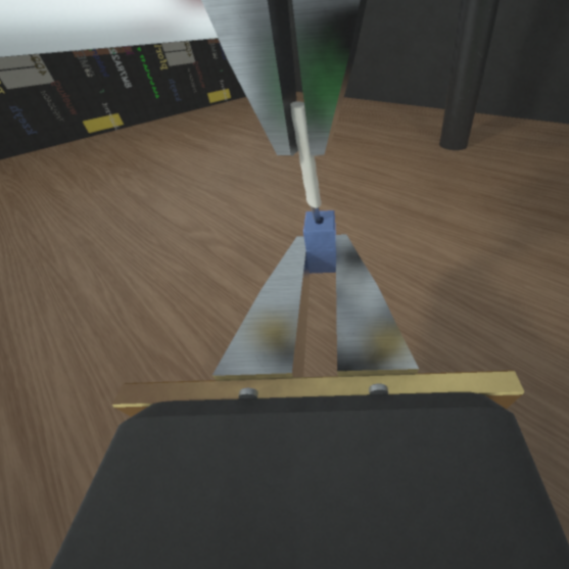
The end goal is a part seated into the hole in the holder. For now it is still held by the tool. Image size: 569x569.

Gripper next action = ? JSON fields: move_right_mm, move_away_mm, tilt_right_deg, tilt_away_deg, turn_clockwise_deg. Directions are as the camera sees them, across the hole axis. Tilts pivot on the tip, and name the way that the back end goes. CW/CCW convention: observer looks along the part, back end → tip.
{"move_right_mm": 1.1, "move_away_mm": -1.1, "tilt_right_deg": 2, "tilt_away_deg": 0, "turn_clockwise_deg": 19}
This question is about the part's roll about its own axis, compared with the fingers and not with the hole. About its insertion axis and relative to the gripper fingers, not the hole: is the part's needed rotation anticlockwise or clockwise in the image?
clockwise
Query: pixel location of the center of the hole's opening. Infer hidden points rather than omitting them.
(319, 220)
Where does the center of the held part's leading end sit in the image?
(316, 218)
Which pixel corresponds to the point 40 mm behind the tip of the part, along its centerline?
(301, 123)
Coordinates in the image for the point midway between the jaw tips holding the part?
(305, 152)
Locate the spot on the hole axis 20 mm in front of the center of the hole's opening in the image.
(315, 177)
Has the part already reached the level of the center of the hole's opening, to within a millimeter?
Yes
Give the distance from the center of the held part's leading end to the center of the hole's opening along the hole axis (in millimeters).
0.2 mm
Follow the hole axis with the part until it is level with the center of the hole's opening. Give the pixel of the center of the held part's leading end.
(316, 218)
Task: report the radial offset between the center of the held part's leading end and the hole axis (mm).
1.6 mm
